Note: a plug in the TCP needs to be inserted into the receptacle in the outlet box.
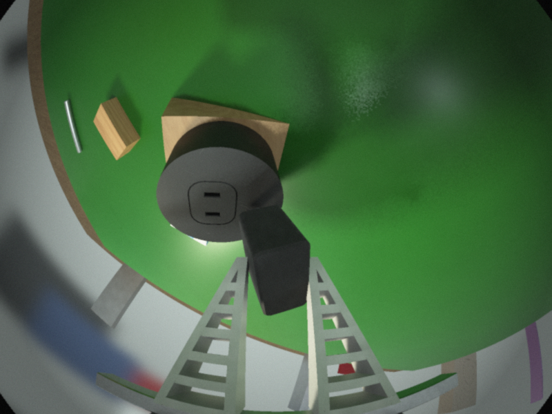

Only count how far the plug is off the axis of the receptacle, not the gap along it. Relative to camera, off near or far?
Far
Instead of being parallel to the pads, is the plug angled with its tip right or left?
left
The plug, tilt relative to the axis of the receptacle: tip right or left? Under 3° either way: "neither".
left
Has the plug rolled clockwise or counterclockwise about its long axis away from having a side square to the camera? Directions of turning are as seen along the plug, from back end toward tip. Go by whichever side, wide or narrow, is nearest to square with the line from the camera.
clockwise
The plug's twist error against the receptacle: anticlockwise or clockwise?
The twist error is anticlockwise.
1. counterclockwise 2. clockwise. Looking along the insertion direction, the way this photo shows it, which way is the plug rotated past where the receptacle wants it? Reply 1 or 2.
1
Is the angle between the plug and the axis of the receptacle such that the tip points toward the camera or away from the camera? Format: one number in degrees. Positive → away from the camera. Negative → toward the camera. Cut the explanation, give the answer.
21
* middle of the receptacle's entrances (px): (212, 205)
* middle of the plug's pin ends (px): (253, 221)
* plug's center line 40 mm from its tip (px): (280, 274)
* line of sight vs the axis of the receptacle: 45°
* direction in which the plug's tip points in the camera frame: [-0.31, -0.40, 0.86]
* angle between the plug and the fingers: 29°
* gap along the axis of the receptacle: 2.9 mm
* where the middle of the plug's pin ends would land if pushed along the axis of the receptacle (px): (253, 216)
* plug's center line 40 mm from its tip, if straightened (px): (263, 298)
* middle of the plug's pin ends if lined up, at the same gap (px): (212, 209)
